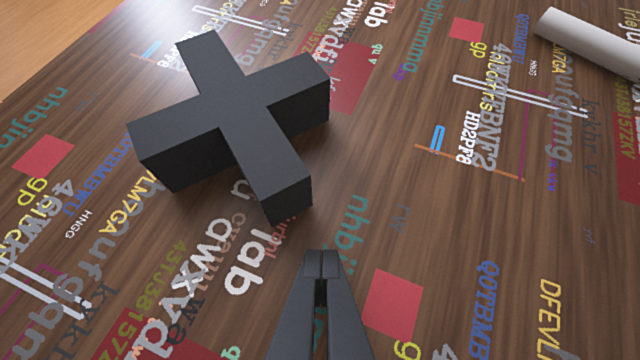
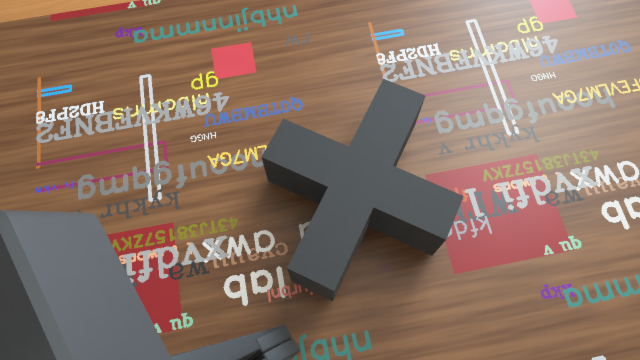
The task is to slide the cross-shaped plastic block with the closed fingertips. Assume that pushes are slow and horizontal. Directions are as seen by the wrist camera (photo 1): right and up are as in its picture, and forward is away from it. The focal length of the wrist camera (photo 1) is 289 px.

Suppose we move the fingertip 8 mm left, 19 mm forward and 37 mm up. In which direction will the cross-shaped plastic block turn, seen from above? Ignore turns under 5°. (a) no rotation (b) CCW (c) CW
b
